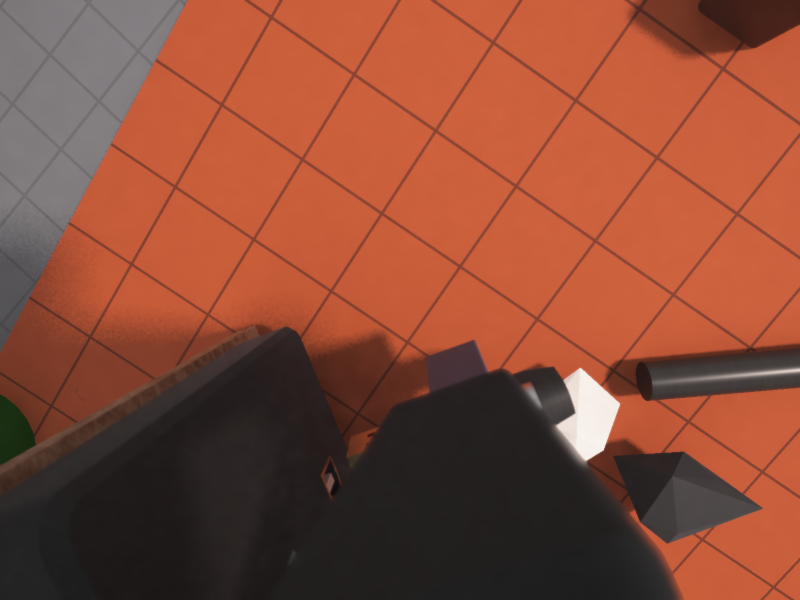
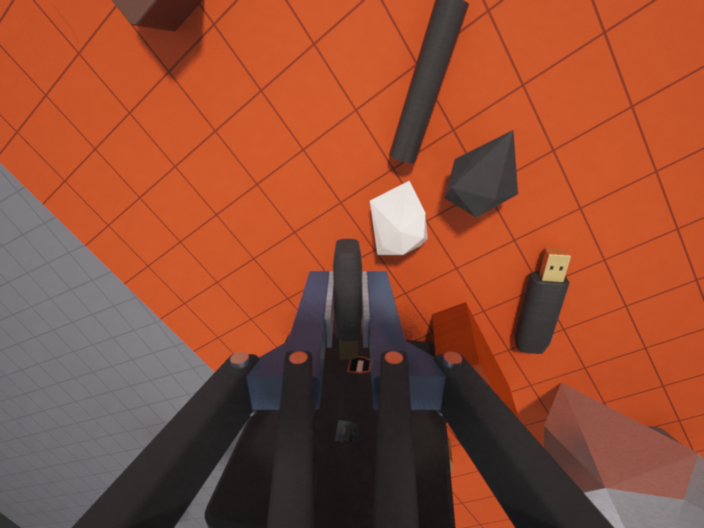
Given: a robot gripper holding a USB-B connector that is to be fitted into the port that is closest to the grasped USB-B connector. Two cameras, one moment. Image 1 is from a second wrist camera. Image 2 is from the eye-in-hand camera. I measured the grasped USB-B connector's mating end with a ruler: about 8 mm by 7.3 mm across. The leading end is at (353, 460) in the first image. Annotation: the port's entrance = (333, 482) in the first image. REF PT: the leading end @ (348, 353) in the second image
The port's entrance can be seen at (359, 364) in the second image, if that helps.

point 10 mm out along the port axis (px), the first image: (372, 469)
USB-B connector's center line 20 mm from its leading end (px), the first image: (436, 432)
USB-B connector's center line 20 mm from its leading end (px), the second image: (348, 314)
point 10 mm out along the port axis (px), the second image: (360, 346)
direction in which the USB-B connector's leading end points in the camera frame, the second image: [0.01, 0.88, 0.48]
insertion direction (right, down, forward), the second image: [0.00, 0.88, 0.47]
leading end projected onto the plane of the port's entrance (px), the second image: (348, 366)
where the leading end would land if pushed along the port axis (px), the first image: (324, 470)
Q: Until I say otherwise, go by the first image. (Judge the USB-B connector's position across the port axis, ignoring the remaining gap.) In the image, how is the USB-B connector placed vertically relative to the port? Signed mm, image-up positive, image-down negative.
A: +3.3 mm
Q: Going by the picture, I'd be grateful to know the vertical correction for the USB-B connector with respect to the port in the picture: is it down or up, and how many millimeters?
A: Down, 3.3 mm
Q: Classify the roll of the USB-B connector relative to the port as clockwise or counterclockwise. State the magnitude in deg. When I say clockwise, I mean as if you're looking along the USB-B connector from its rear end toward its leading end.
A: 9° counterclockwise
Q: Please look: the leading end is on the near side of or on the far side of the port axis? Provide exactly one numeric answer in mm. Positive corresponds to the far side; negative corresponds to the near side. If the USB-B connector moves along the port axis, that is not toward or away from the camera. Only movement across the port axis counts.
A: -3.6
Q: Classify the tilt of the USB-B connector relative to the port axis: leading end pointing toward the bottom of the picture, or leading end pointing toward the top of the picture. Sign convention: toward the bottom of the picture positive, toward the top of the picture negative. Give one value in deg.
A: 0
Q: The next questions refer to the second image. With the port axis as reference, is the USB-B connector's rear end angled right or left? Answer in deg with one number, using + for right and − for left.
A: 0
